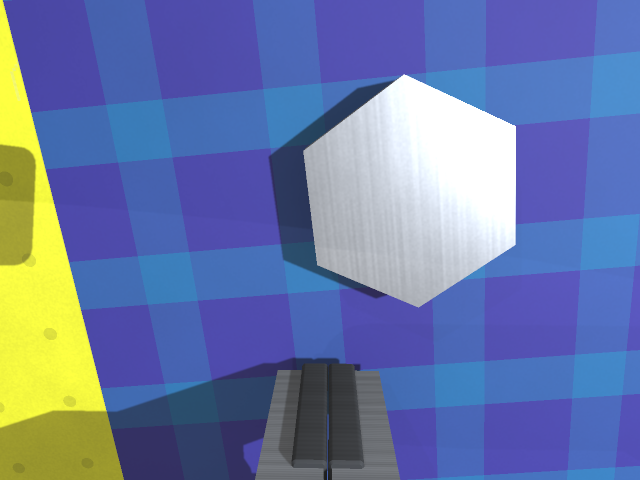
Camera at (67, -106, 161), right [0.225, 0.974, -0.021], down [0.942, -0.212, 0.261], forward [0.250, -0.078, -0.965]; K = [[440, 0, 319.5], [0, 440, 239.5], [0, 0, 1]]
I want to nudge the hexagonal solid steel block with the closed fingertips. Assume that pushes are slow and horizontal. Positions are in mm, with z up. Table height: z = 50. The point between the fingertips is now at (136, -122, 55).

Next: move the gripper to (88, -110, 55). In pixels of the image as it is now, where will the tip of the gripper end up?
(330, 211)

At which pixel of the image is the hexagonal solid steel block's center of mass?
(407, 194)

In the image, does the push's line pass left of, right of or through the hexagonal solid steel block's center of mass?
Left of it

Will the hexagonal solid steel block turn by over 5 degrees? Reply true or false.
true
